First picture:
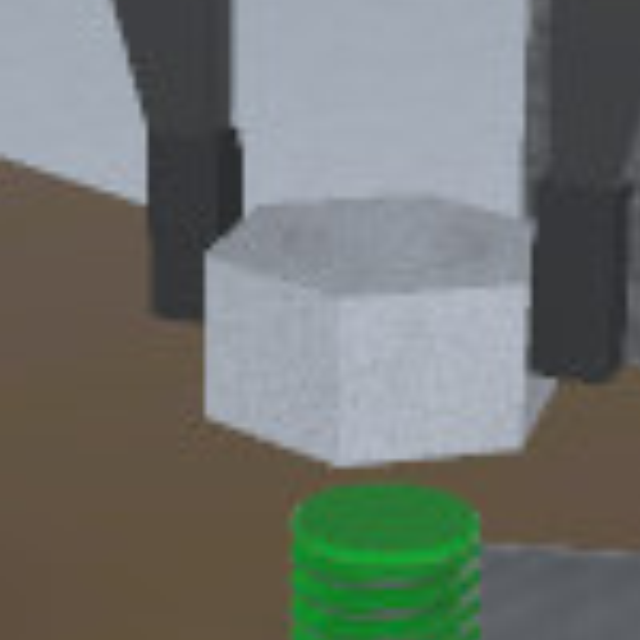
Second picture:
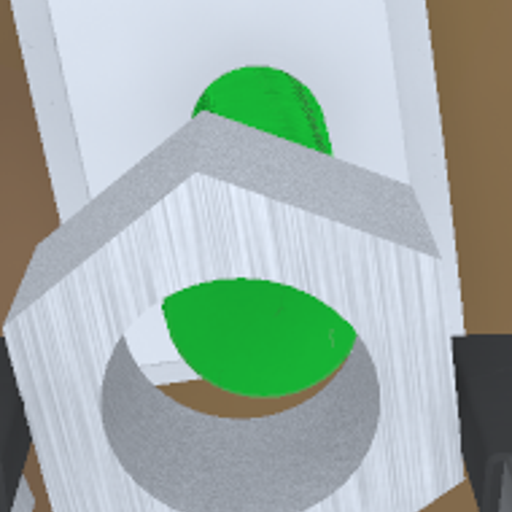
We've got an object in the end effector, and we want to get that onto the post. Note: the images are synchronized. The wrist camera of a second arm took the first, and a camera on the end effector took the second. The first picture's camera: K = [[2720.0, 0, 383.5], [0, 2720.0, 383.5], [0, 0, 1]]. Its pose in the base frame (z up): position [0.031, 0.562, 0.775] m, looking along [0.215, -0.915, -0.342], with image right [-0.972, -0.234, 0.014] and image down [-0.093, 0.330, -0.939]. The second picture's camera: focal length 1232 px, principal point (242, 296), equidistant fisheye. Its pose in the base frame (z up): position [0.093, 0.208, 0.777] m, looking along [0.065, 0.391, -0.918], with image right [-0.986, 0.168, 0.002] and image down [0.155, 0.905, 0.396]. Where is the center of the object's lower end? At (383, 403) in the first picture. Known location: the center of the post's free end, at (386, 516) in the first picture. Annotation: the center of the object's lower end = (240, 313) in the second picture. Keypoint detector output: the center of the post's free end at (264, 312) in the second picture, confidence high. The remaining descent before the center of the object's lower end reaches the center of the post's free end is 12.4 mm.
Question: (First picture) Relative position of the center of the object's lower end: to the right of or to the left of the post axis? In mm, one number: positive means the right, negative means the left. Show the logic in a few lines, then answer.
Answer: Leading end at (383, 403), post at (386, 516)
Gap along the axis ≈ 12.4 mm
Pushed straight on, it lands at (382, 497)
Its miss has a component of 4.1 px to the left
Scale that way ≈ 8.18 px/mm
Offset = 4.1 / 8.18 = 0.5 mm
=> -0.5
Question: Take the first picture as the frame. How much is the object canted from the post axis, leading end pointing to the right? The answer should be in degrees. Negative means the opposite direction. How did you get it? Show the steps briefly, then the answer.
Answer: Leading end at (383, 403)
20 mm back along its center line: (386, 245)
If it were straight, that would be at (386, 245)
The difference has a component of 0.0 px to the right
At about 8.39 px/mm, that's 0.0 / 8.39 = 0.0 mm
Its back end leans asin(0.0 / 20) = 0° that way
=> 0
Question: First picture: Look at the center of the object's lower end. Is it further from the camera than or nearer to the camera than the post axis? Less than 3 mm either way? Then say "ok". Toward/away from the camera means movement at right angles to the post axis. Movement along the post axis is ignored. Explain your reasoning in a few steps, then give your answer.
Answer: The first picture: leading end at (383, 403), post at (386, 516)
The second picture: leading end at (240, 313), post at (264, 312)
Let g be the gap along the axis, d the offset away from the first picture's camera, and s the offset to the right in the first picture
s ≈ -0.5 mm
In the first picture it looks 13.8 mm out along the axis: 0.92 g + 0.39 d = 13.8
In the second picture it looks 0.1 mm out along the axis: 0.41 g - 0.86 d - 0.31 s = 0.1
Solving: g = 12.5 mm, d = 6.0 mm
=> Further
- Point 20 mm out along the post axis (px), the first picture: (388, 361)
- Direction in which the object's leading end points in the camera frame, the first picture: [-0.01, 0.94, 0.34]
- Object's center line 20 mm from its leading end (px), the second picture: (240, 405)
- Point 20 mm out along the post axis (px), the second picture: (268, 393)
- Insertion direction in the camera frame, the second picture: [0.00, -0.40, 0.92]
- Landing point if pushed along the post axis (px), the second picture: (240, 268)
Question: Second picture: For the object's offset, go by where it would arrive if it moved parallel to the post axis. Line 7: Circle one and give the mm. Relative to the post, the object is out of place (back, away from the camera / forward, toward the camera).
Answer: Forward, toward the camera, 5.4 mm
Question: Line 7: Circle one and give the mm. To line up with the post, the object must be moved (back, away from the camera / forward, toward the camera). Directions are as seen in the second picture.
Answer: Back, away from the camera, 5.4 mm
